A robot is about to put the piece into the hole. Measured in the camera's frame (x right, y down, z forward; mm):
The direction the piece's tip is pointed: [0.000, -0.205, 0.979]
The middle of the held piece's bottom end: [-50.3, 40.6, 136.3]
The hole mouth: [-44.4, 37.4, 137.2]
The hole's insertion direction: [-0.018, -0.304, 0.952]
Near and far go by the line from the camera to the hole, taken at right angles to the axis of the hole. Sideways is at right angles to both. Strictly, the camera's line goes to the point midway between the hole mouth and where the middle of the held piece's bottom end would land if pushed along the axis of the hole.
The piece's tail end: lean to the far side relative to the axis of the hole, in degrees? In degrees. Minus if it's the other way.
-5
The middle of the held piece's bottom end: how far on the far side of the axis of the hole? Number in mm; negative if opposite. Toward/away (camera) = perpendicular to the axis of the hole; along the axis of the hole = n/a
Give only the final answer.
+5.3
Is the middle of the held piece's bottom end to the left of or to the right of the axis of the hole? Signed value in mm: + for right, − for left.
-3.8
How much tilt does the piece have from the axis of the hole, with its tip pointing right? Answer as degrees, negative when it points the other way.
+4
